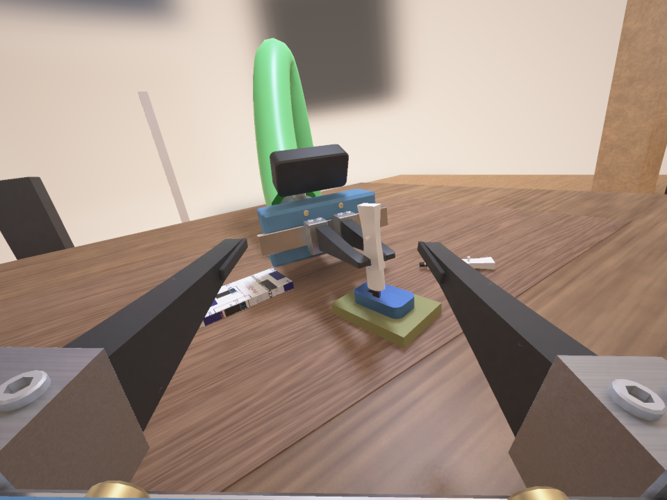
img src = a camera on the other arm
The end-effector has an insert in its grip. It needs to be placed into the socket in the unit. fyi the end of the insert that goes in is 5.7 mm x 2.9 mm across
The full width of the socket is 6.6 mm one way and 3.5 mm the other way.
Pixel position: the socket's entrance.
[371, 291]
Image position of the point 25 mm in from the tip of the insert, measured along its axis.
[374, 262]
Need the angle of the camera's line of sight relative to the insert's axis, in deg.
59
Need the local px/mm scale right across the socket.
1.3
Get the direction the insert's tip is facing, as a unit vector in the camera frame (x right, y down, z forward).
[0.14, 0.93, 0.34]
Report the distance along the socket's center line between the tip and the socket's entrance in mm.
5.3 mm
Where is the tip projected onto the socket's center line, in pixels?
[370, 284]
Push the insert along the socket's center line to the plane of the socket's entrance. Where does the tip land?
[377, 302]
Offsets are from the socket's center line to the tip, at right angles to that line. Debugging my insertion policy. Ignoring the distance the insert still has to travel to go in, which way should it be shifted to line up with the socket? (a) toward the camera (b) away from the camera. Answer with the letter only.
b
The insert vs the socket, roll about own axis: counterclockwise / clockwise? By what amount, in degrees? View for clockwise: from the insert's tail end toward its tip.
Can't tell exactly from this view: somewhere between 40 deg clockwise and 15 deg counterclockwise. I'd look again from closer, or from another side.
